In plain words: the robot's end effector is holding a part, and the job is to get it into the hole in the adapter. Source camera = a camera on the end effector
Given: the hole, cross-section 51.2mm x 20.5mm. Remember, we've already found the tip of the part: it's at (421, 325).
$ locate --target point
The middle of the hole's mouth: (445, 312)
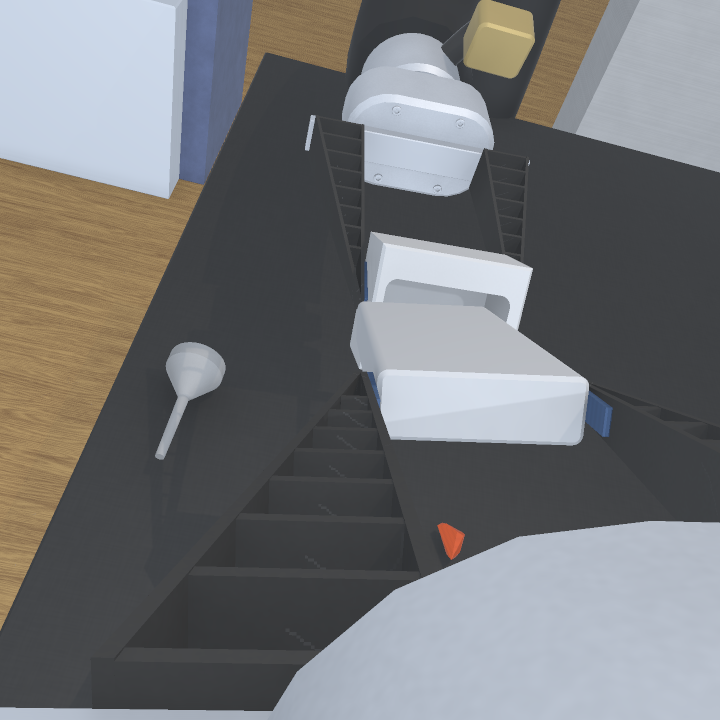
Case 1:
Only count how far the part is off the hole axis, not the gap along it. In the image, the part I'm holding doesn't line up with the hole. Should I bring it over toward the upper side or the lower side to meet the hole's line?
lower
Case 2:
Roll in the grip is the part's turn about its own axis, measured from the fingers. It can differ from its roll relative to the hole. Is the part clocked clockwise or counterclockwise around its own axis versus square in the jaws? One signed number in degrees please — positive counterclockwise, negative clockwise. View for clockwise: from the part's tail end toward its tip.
0
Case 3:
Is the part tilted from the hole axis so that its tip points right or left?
Right
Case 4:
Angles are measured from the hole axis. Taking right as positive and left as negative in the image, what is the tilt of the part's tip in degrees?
4°
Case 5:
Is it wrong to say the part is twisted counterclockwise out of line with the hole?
No
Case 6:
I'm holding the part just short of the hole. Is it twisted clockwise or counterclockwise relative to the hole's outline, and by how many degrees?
Counterclockwise, 7 degrees.
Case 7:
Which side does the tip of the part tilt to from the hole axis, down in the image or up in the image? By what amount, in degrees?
Down, 4°
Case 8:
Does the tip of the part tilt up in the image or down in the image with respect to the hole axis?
Down
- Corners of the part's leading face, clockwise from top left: (360, 303), (484, 309), (481, 346), (358, 341)
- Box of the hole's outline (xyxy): [378, 277, 512, 346]
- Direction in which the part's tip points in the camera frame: [-0.04, -0.22, 0.97]
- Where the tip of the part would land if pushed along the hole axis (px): (407, 308)
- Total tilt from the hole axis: 6°
